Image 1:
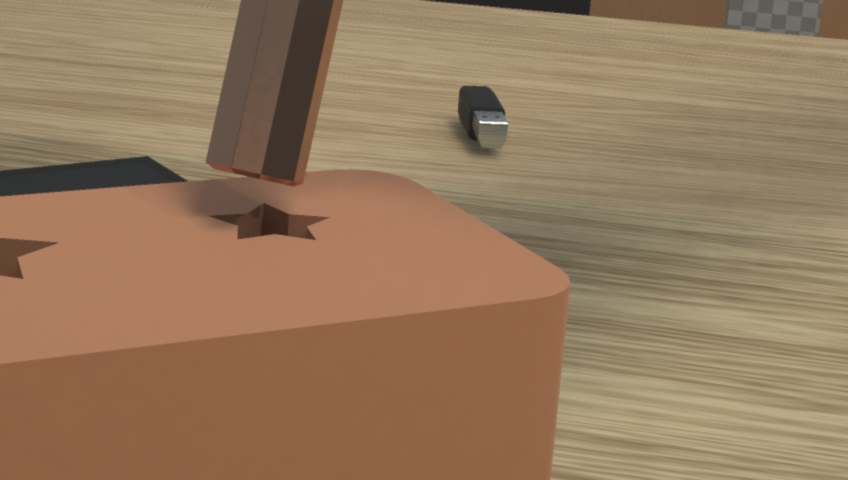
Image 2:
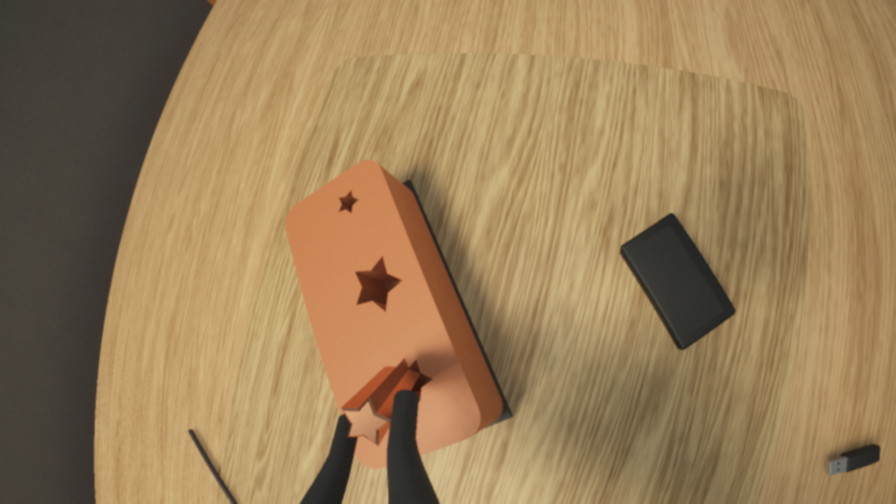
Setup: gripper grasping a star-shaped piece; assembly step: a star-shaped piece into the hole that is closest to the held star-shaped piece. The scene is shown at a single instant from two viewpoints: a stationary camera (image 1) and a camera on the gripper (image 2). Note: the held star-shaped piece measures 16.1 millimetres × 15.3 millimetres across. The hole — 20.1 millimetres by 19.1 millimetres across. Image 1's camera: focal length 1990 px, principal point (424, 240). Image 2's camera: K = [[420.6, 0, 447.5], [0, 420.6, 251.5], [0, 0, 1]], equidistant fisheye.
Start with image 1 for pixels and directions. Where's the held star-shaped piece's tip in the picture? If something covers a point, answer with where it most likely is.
(255, 178)
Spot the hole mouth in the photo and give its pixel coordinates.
(271, 222)
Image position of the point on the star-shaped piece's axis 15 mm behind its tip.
(276, 85)
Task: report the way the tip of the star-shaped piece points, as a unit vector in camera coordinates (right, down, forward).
[-0.22, 0.98, 0.01]
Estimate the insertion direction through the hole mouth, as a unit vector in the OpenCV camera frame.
[-0.07, 0.95, 0.31]
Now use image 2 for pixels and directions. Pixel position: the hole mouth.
(411, 380)
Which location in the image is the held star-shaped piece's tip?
(401, 375)
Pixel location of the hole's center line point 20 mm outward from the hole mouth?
(391, 383)
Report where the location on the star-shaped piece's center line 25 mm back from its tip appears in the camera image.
(391, 389)
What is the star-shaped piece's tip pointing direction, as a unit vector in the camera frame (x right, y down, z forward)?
[0.06, 0.07, 1.00]
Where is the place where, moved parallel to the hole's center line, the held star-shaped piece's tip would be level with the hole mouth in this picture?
(409, 374)
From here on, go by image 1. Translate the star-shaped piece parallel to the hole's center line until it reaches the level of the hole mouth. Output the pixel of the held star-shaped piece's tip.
(253, 224)
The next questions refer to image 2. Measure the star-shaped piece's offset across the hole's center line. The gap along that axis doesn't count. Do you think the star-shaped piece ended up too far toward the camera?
No
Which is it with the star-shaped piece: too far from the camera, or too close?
Too far from the camera, 1 mm.
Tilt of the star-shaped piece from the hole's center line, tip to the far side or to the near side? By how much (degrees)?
Far side, 15.2°
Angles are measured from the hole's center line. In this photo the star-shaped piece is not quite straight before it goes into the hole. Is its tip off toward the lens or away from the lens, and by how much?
Away from the lens, 15.2°
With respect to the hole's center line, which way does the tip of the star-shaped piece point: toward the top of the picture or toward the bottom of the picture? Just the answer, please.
Up
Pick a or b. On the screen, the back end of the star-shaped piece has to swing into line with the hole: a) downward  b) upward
b
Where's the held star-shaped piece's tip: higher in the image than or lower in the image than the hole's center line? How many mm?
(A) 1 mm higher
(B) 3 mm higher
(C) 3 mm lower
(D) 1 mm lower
B
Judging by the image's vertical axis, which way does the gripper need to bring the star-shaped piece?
Down
